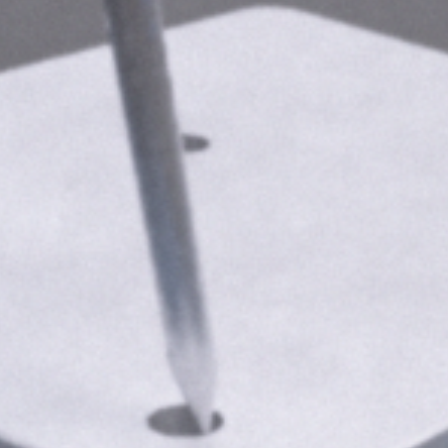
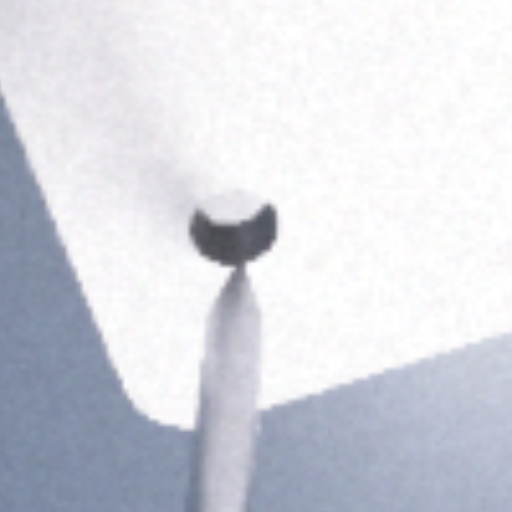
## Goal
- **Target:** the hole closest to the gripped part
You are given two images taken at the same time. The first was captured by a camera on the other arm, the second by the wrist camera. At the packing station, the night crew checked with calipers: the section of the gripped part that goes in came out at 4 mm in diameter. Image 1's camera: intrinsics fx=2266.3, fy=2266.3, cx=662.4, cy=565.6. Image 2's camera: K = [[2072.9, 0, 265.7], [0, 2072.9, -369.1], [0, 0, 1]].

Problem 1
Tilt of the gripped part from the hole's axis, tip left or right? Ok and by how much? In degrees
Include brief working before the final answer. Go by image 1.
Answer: Tip at (205, 431)
30 mm back along its center line: (145, 88)
If it were straight, that would be at (199, 76)
The difference has a component of 53.4 px left
At about 13.54 px/mm, that's 53.4 / 13.54 = 3.9 mm
Its back end leans asin(3.9 / 30) = 7° that way, so its tip points right
Answer: right, 7 degrees
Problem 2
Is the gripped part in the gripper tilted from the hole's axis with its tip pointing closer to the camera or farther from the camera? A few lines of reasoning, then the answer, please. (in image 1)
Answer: If it were straight, the gripped part would be seen about 64° from end-on
It's seen about 60° from end-on
Its back end leans 64 - 60 = 4° closer to the camera, so its tip points farther from the camera
Answer: farther
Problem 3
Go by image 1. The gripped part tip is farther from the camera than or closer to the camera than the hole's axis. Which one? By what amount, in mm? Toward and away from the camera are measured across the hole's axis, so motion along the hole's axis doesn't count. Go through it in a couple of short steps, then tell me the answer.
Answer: Image 1: tip at (205, 431), hole at (185, 420)
Image 2: tip at (240, 263), hole at (235, 228)
Let g be the gap along the axis, d the offset away from image 1's camera, and s the offset to the right in image 1
s ≈ 1.7 mm
In image 1 it looks -0.9 mm out along the axis: 0.9 g + 0.44 d = -0.9
In image 2 it looks 2.4 mm out along the axis: 0.6 g - 0.66 d + 0.45 s = 2.4
Solving: g = 0.1 mm, d = -2.3 mm
Answer: closer, 2.3 mm
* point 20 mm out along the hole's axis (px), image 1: (179, 192)
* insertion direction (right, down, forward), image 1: [-0.08, 0.87, 0.49]
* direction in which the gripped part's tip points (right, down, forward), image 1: [0.04, 0.82, 0.57]
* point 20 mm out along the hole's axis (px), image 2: (264, 431)
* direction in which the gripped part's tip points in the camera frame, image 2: [0.05, -0.35, 0.93]
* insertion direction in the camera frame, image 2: [-0.10, -0.35, 0.93]
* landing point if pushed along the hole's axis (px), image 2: (239, 262)
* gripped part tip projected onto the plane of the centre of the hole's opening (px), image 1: (206, 433)
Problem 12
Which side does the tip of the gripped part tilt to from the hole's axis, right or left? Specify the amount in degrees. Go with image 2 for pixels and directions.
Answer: right, 8 degrees
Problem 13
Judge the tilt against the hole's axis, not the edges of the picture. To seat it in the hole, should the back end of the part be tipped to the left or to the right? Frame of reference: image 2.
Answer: right
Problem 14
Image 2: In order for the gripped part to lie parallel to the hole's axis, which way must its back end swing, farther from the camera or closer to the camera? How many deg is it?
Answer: farther, 1 degree
